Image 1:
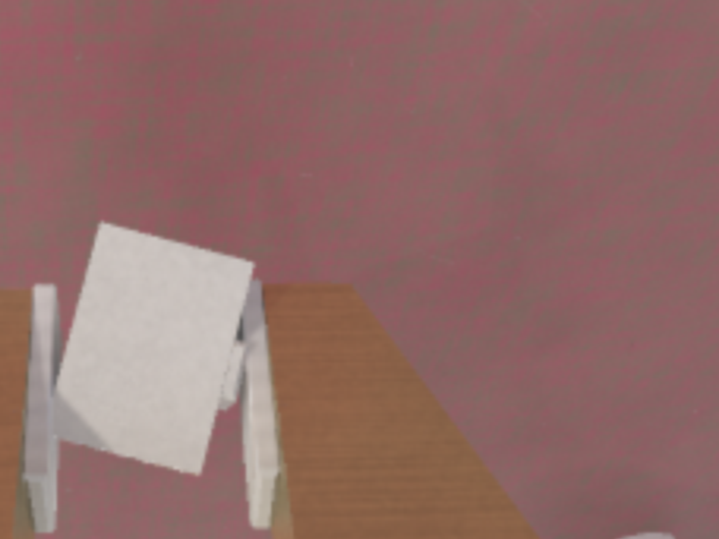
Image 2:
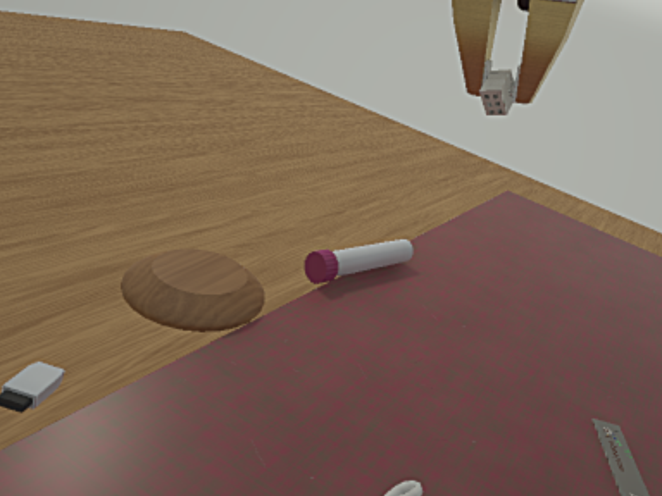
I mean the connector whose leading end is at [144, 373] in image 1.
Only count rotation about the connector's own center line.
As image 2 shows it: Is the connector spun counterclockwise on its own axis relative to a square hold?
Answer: Yes

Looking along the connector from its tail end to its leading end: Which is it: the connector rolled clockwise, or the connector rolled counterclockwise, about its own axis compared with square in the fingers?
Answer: Clockwise

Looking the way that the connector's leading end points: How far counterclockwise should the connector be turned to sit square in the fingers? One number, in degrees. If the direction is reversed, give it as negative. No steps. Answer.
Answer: 15.9

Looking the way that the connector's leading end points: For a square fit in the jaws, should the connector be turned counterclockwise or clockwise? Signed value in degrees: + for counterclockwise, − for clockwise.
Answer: 15.9
